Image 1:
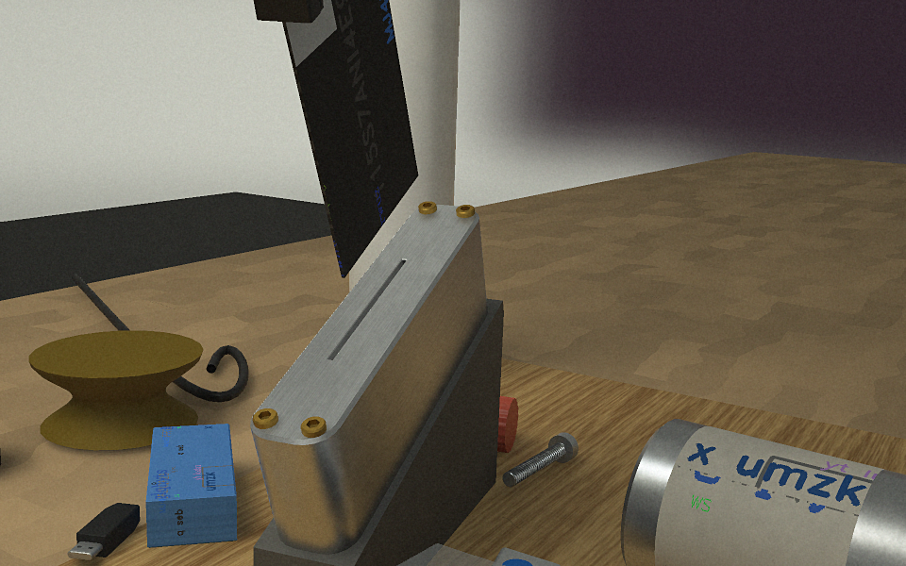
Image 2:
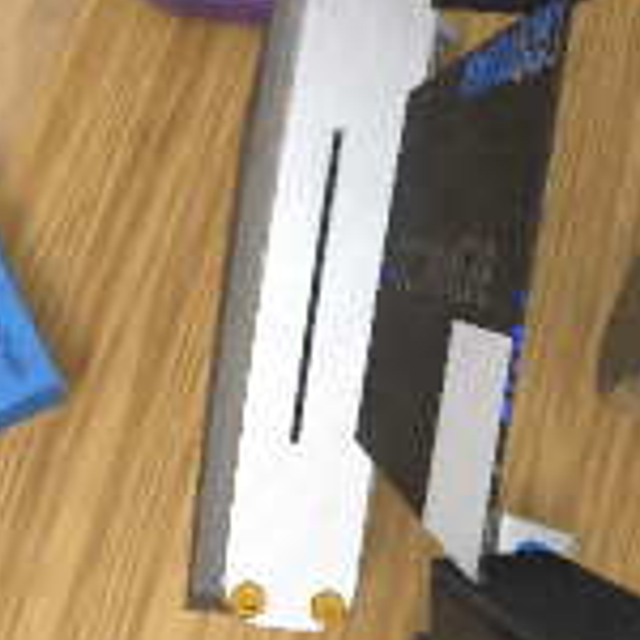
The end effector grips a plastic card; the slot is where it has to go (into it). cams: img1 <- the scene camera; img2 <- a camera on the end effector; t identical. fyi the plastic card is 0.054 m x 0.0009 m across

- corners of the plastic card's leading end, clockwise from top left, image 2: (406, 101), (411, 102), (360, 431), (355, 431)
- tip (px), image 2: (382, 266)
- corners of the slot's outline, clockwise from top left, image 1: (401, 260), (405, 260), (333, 357), (328, 357)
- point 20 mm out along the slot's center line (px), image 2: (331, 281)
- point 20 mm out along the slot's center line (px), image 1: (360, 247)

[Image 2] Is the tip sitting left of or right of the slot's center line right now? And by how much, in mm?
right, 7.0 mm

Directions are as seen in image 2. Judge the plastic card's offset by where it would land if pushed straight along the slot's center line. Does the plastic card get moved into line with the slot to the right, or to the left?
left

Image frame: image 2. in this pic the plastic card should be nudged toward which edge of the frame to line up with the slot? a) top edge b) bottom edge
b

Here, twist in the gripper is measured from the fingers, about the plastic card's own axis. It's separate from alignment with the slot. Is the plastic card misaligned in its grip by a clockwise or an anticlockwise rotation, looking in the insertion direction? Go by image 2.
Clockwise
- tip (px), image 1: (382, 223)
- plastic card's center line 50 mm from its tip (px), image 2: (446, 275)
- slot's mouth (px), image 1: (369, 305)

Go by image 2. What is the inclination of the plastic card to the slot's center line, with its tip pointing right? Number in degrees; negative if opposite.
+1
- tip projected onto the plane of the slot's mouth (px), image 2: (356, 272)
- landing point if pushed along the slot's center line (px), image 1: (394, 302)
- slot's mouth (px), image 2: (316, 284)

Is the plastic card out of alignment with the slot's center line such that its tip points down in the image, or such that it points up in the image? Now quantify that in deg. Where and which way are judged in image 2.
up, 4 degrees

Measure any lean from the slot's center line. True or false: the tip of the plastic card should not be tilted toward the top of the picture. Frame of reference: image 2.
True
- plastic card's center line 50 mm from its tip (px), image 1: (350, 58)

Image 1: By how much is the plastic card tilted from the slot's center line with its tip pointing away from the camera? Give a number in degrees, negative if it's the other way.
+3
